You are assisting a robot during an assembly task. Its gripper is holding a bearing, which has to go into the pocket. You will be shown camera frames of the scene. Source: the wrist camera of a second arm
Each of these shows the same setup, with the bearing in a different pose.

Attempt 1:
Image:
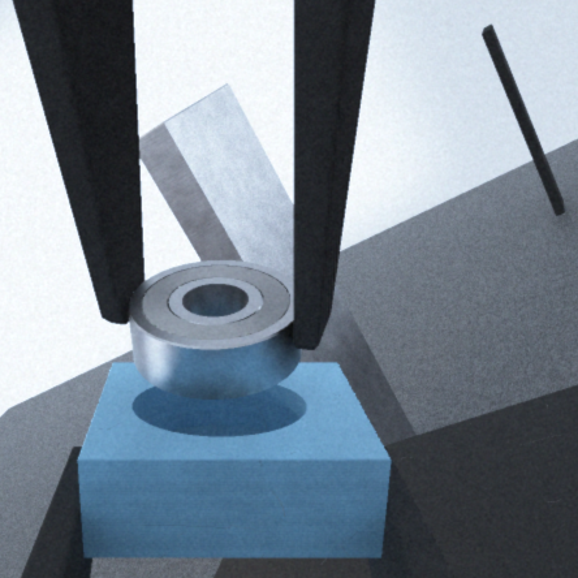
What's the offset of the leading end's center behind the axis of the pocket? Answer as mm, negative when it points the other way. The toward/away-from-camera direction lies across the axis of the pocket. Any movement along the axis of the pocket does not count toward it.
5.9

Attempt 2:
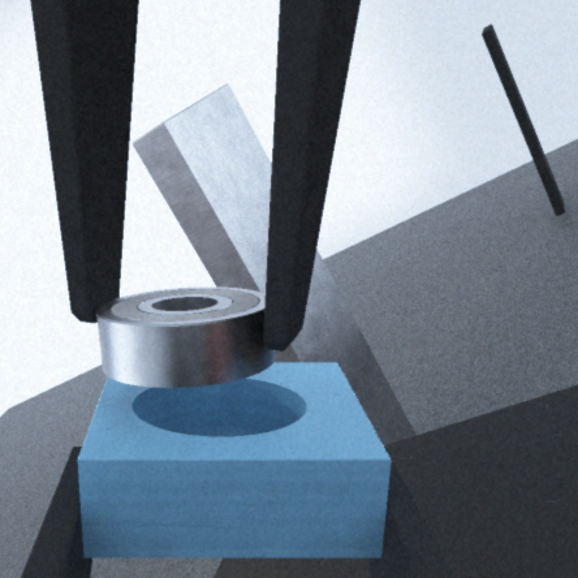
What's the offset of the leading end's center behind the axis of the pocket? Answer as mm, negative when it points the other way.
2.0

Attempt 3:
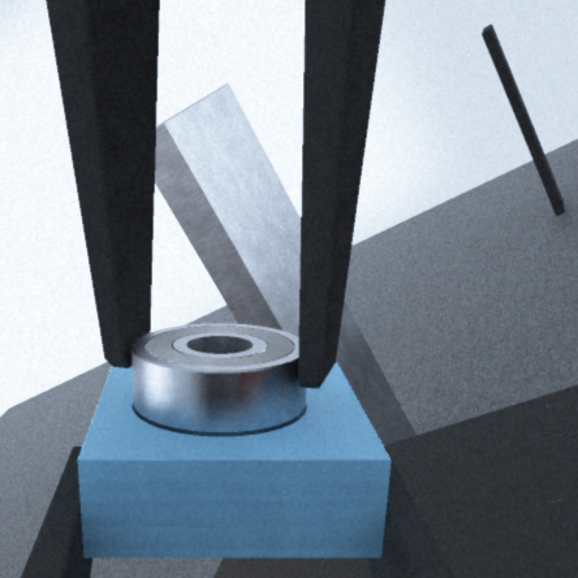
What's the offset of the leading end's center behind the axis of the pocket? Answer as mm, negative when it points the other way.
0.0

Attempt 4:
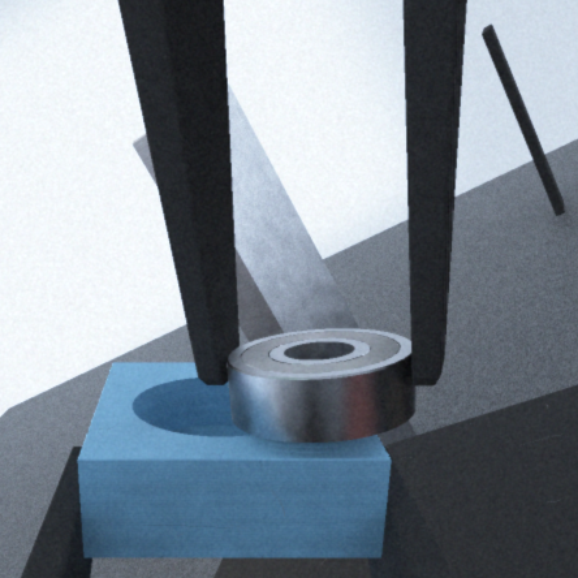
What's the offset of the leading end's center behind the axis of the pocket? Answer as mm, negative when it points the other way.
-6.1

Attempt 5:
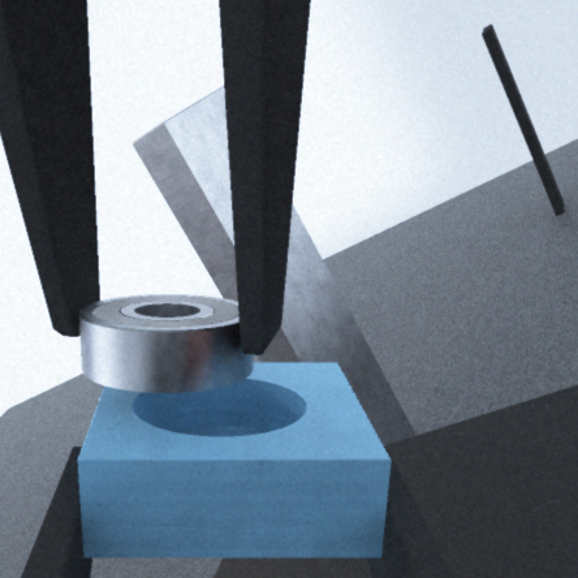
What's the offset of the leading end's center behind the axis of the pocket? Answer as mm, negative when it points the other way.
3.1

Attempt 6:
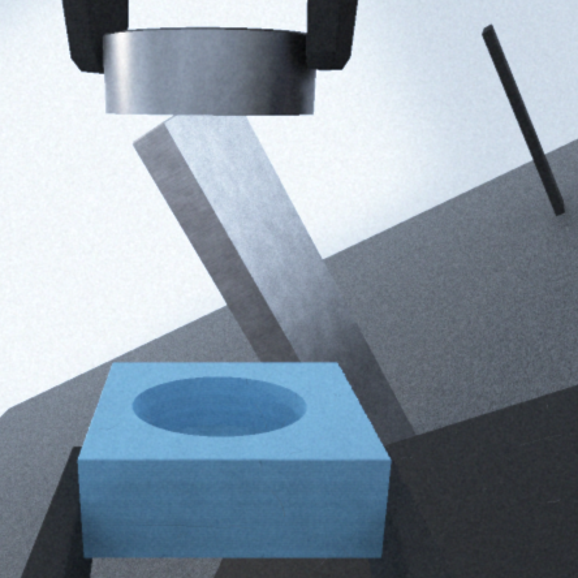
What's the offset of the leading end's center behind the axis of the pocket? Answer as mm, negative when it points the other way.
-6.2

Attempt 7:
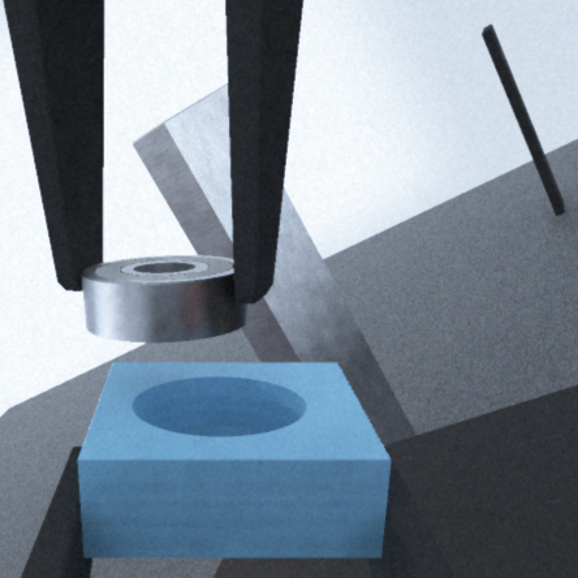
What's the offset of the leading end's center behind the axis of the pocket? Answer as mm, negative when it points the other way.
13.9

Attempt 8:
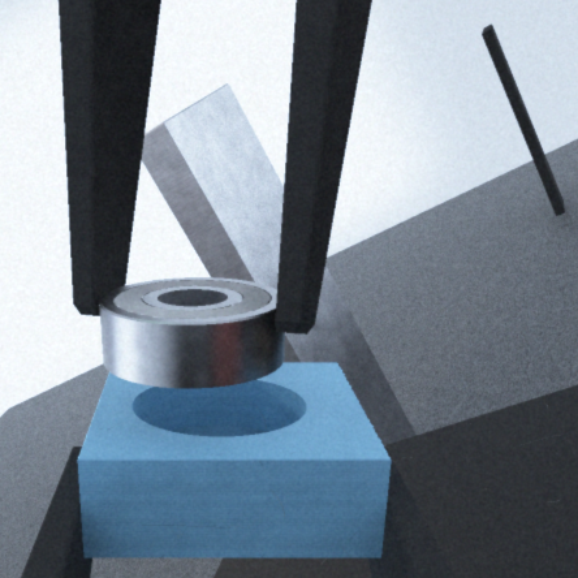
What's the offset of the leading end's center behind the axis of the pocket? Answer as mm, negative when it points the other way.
-3.6
